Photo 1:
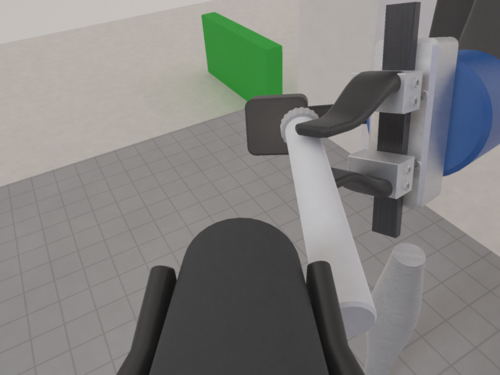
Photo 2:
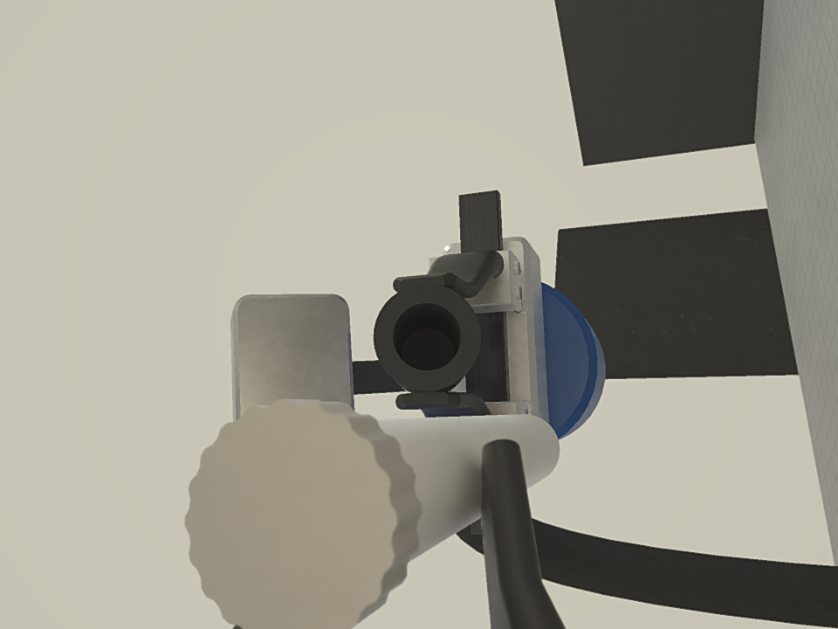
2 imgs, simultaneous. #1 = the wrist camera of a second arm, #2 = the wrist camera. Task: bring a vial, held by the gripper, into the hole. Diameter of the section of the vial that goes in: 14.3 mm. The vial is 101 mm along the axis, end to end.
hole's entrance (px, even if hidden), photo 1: (241, 272)
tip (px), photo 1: (348, 322)
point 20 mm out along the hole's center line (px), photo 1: (242, 231)
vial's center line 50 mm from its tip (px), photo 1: (317, 196)
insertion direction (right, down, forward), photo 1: [0.00, 0.33, -0.95]
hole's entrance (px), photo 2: (426, 336)
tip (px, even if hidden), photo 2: (526, 448)
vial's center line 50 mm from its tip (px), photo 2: (464, 466)
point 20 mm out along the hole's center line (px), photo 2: (426, 325)
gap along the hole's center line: 8.7 mm
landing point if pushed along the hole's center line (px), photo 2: (521, 446)
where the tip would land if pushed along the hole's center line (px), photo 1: (357, 347)

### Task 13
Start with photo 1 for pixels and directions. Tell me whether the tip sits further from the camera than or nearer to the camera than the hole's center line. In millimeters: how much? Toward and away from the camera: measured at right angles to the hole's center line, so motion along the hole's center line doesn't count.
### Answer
further, 24.8 mm

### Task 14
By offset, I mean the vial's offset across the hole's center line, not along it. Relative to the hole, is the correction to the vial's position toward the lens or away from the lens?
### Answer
Toward the lens

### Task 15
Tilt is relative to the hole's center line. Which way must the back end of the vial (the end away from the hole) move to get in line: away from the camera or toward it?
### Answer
Away from the camera

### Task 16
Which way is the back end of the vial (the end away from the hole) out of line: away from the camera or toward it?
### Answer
Toward it
